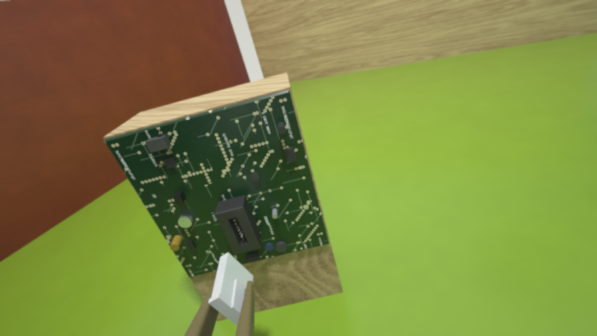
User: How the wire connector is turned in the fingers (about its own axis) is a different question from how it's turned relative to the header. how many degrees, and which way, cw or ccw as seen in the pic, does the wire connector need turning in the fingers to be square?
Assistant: 32° cw
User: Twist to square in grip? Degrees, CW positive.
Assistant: +32°
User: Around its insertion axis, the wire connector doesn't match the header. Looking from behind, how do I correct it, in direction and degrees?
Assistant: Clockwise by 19°
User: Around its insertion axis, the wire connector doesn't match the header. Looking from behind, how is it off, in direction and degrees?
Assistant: Counter-clockwise by 19°
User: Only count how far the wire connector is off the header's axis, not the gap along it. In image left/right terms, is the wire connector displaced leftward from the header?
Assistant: No
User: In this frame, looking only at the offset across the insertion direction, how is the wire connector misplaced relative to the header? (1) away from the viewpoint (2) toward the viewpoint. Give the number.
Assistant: 1
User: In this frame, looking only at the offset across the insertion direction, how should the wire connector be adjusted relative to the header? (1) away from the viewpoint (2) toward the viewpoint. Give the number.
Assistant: 2
